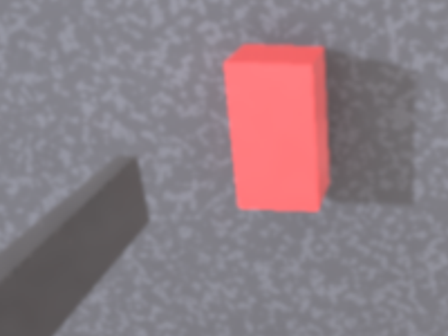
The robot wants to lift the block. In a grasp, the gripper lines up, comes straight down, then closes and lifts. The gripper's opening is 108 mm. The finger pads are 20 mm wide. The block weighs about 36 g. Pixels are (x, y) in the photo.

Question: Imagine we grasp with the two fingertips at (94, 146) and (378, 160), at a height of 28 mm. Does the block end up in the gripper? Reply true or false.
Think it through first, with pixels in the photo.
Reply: Way in: clear.
Between the pads: nothing. They close 9 mm short of it.
Answer: false
